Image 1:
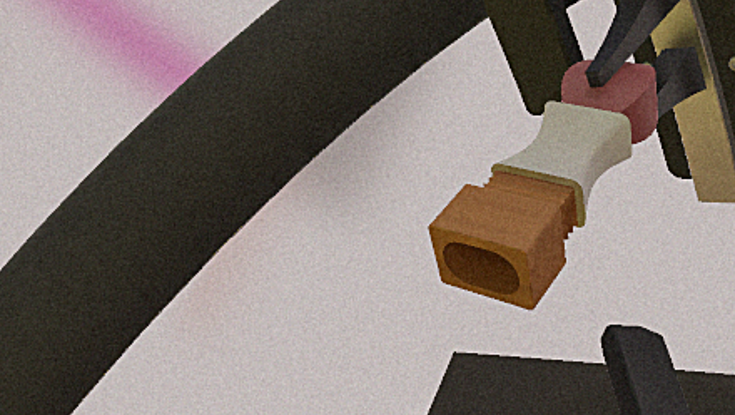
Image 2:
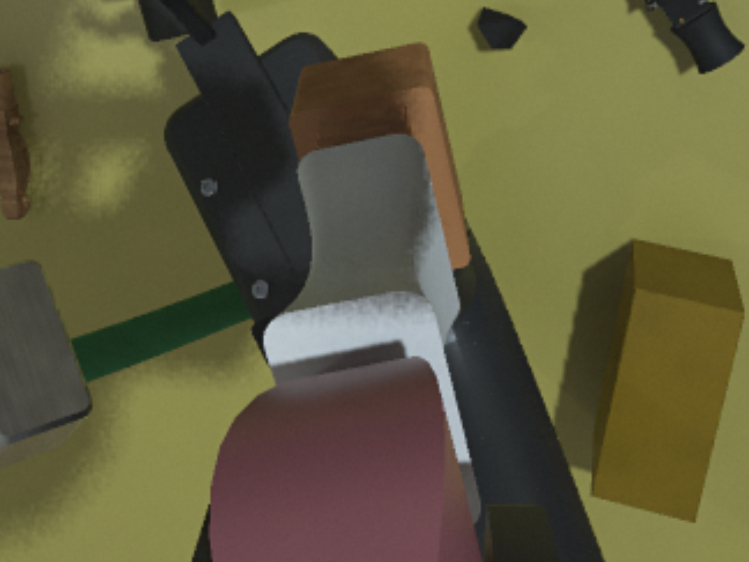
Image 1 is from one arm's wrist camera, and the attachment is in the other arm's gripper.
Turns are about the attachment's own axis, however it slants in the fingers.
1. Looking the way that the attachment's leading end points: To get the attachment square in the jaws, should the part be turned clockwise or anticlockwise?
clockwise

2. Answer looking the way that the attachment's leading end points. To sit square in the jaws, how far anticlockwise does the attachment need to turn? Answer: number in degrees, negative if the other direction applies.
-13.9

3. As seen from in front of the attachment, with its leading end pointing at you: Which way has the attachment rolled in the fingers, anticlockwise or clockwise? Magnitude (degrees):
13.9 degrees clockwise
